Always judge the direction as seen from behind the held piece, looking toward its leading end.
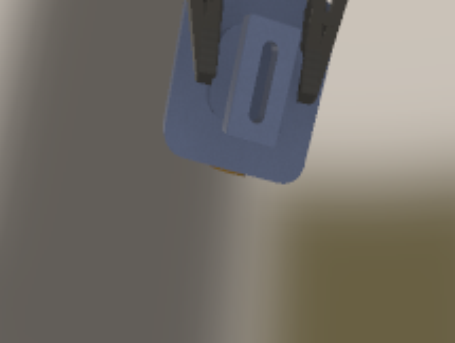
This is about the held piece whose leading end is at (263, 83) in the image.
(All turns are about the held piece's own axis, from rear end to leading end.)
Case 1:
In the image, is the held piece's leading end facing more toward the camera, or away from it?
toward
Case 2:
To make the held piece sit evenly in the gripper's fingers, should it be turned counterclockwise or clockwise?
clockwise
